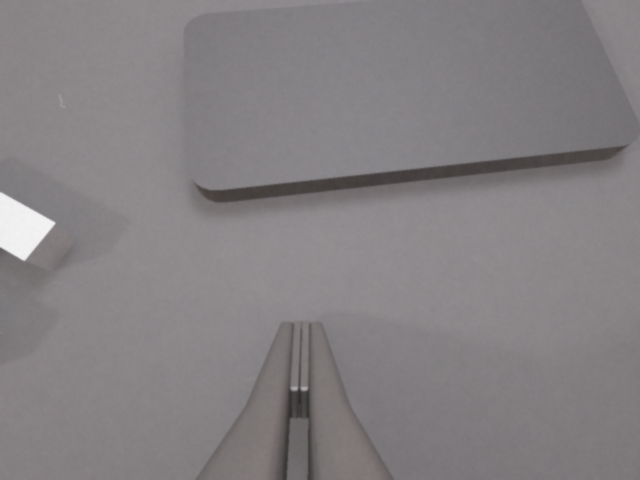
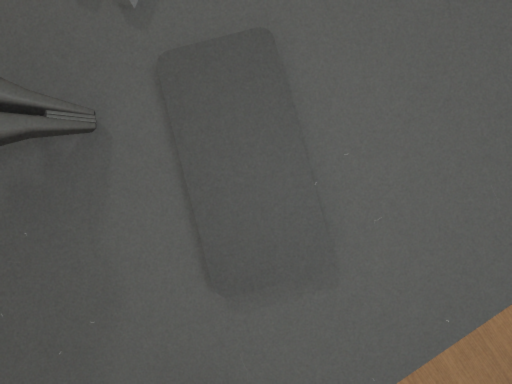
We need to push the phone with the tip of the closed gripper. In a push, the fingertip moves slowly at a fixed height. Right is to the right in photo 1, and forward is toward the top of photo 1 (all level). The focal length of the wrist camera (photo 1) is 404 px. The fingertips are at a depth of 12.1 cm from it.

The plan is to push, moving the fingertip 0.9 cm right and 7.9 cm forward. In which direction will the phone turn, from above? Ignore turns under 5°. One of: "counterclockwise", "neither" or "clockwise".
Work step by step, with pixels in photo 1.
The push goes from (301, 334) to (330, 113).
In photo 1, it goes mostly up.
The center of mass is at (402, 85).
The push's line passes left of the center of mass.
Pushing up, left of the center of mass, turns it clockwise.
Answer: clockwise

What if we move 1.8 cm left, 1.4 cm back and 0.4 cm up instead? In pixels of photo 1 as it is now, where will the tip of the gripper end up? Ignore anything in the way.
(235, 382)
